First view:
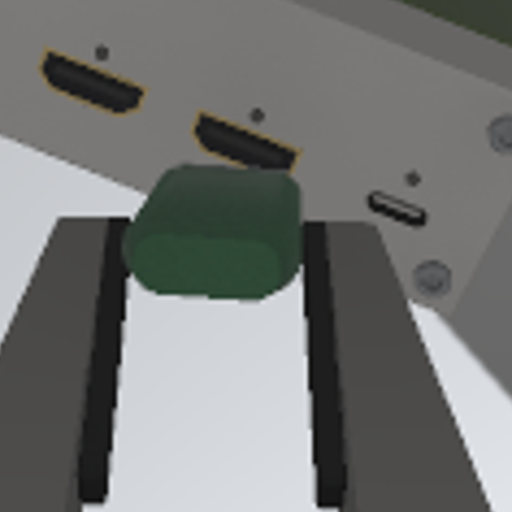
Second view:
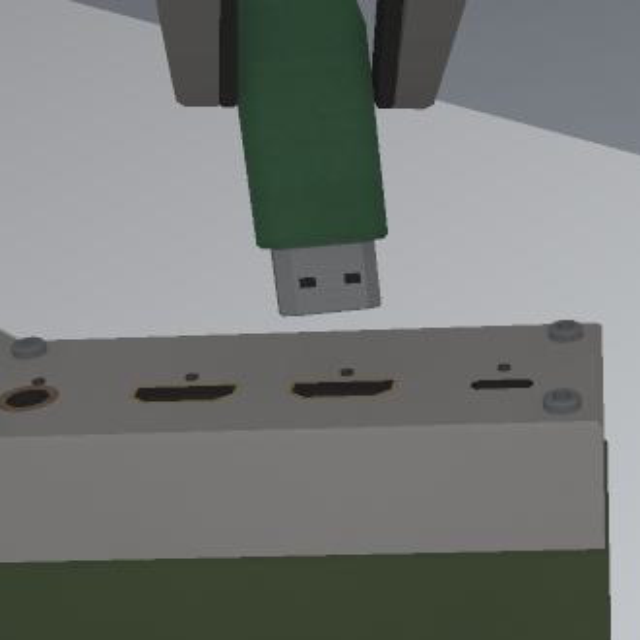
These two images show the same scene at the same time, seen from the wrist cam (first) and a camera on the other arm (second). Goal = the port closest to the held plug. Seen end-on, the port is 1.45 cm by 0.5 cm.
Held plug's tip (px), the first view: [233, 183]
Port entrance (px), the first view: [243, 147]
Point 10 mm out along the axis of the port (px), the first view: [234, 179]
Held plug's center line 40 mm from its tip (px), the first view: [207, 262]
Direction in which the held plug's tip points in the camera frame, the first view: [0.08, -0.06, 1.00]
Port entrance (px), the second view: [341, 389]
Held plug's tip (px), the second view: [331, 311]
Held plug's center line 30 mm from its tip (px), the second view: [303, 76]
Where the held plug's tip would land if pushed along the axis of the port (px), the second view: [342, 388]
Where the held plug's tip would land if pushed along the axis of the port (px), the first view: [244, 145]
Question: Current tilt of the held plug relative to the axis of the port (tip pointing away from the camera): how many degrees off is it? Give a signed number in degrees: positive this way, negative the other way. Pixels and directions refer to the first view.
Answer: 16
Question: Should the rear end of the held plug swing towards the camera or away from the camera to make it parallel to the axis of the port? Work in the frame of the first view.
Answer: Away
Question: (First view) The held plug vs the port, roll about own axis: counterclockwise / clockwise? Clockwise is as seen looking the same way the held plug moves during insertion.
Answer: Counterclockwise
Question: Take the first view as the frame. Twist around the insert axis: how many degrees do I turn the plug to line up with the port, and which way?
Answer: 19°, clockwise
